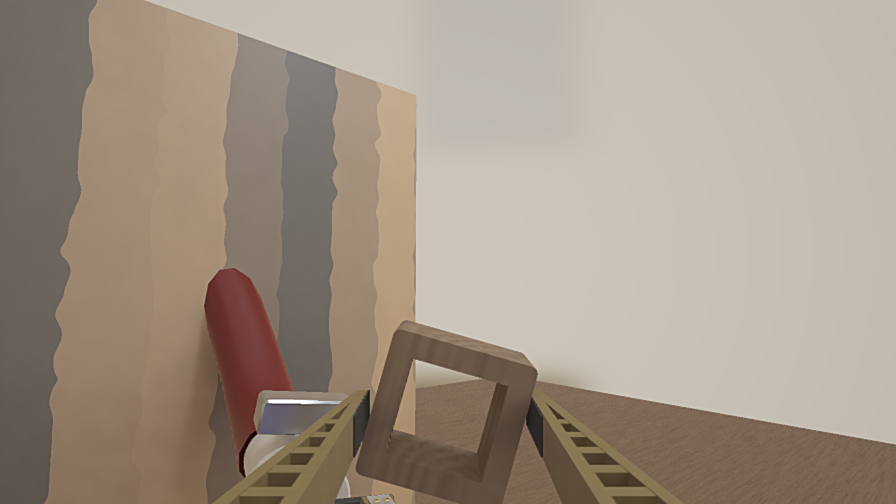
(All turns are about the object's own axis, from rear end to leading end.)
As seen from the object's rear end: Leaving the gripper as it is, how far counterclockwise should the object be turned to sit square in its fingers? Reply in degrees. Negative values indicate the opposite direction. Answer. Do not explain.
16
